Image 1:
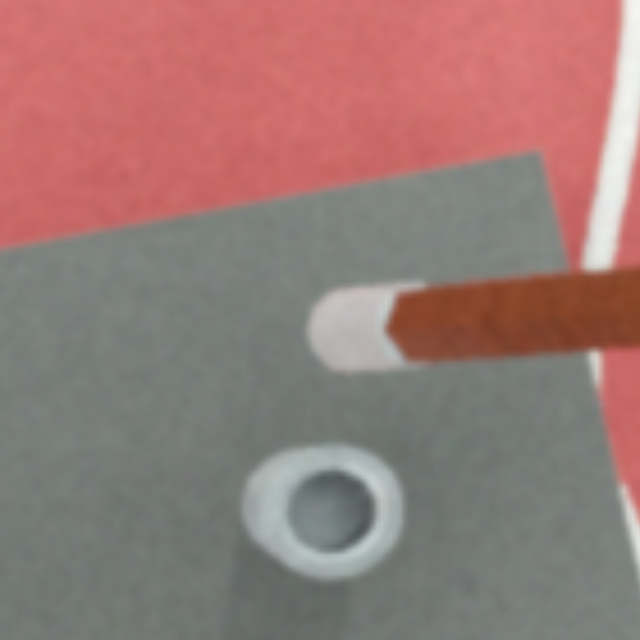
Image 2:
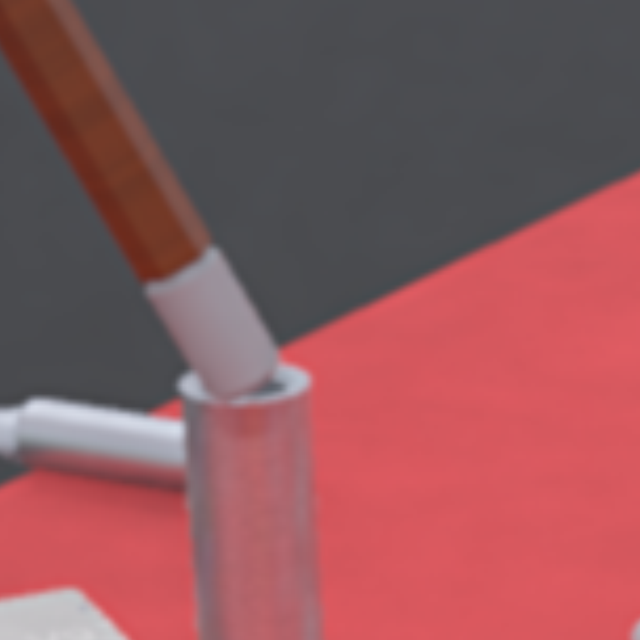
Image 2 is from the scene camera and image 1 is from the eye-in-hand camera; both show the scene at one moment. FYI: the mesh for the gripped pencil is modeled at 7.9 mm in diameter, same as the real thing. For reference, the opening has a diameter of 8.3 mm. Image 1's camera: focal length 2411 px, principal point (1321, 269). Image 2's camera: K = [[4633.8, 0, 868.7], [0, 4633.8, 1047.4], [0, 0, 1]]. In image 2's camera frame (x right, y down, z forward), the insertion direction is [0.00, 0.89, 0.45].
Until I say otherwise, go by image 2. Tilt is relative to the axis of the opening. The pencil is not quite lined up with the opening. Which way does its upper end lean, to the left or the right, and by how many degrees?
To the left, 26°

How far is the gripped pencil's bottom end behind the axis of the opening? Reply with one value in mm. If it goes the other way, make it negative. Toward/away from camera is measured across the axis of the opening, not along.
-17.4

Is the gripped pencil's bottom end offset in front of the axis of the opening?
Yes

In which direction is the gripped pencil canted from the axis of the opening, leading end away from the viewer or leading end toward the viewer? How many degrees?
1° away
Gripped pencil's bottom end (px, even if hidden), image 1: (342, 331)
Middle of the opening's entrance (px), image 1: (333, 511)
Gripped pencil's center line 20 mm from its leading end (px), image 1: (459, 321)
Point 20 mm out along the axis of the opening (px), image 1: (347, 515)
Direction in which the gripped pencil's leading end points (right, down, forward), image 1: [-0.79, 0.06, 0.62]
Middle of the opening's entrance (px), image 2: (245, 382)
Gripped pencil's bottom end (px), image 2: (249, 383)
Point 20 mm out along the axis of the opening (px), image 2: (232, 185)
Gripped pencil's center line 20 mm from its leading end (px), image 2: (142, 205)
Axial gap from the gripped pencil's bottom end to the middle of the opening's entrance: 5.6 mm
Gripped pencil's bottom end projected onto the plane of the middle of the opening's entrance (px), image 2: (253, 439)
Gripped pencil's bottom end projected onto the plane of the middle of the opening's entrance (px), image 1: (338, 334)
